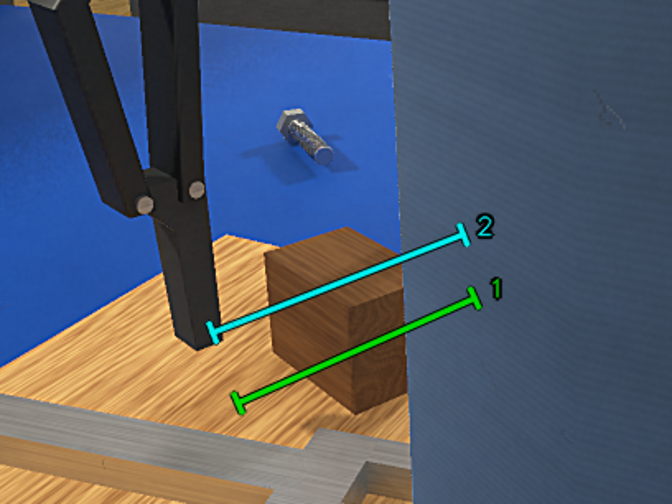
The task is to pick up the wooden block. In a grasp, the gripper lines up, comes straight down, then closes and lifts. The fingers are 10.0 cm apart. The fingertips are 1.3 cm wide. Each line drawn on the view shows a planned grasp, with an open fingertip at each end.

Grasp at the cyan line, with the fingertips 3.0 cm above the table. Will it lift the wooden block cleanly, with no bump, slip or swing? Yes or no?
Yes
